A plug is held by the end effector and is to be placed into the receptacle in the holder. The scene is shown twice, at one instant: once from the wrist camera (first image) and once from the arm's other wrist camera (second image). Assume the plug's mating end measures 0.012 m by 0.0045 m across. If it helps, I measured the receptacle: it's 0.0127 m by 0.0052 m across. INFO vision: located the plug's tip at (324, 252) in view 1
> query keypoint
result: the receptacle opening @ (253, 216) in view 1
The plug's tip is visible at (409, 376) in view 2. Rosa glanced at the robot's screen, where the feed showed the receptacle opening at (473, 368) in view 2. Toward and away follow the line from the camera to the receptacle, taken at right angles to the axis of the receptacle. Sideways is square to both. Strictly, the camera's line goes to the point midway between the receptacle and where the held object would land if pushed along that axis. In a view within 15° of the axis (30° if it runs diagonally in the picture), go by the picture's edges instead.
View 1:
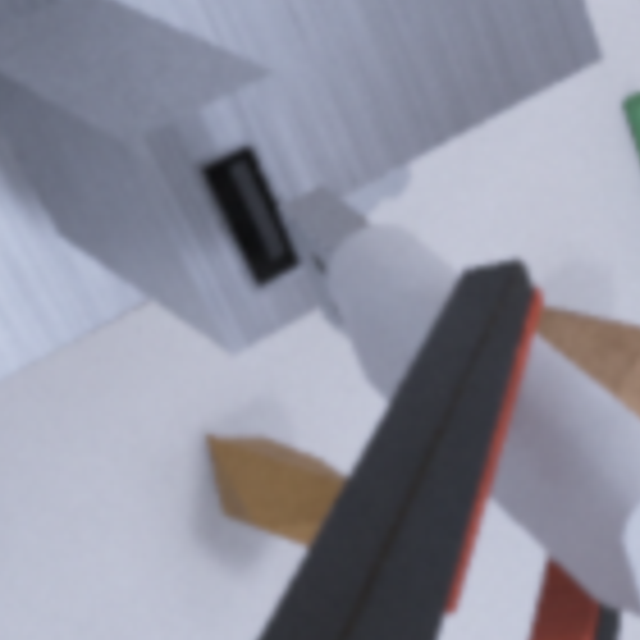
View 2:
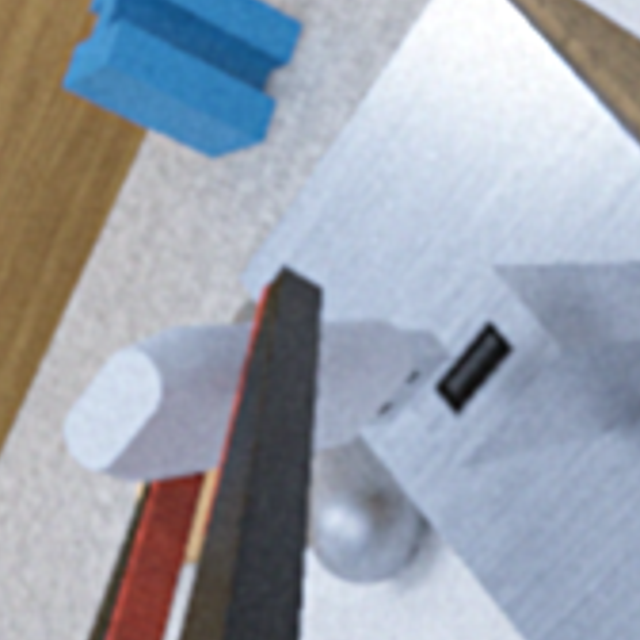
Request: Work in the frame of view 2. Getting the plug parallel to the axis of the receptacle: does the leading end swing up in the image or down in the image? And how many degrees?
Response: 1° up

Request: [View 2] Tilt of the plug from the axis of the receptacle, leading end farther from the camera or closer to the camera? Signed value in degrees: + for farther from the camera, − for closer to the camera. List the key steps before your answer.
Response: If it were straight, the plug would be seen about 36° from end-on
It's seen about 28° from end-on
Its tail end leans 36 - 28 = 8° closer to the camera, so its leading end points farther from the camera
Final answer: 8

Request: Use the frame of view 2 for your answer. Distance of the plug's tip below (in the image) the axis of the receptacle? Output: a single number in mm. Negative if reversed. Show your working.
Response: Leading end at (409, 376), receptacle at (473, 368)
Gap along the axis ≈ 13.4 mm
Pushed straight in, it lands at (471, 368)
Its miss has a component of 0.6 px up in the image
Scale that way ≈ 7.94 px/mm
Offset = 0.6 / 7.94 = 0.1 mm
Final answer: -0.1
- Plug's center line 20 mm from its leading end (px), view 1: (435, 349)
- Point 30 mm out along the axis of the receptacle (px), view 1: (418, 310)
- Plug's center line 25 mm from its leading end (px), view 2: (295, 389)
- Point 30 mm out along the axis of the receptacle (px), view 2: (324, 388)
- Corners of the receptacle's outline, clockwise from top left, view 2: (490, 318), (515, 348), (456, 417), (432, 387)
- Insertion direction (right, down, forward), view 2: [0.51, -0.13, 0.85]
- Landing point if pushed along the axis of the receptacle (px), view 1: (255, 213)
